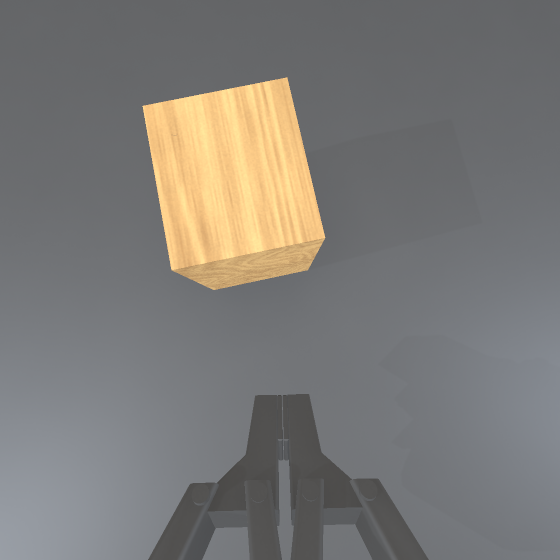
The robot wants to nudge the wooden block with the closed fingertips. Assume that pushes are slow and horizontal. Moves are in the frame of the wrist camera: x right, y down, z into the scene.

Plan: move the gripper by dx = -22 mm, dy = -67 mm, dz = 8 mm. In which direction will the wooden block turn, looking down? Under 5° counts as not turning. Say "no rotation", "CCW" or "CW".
CW

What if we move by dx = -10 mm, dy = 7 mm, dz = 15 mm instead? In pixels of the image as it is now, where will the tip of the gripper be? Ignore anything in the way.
(257, 408)

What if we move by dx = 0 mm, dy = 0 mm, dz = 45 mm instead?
(281, 370)
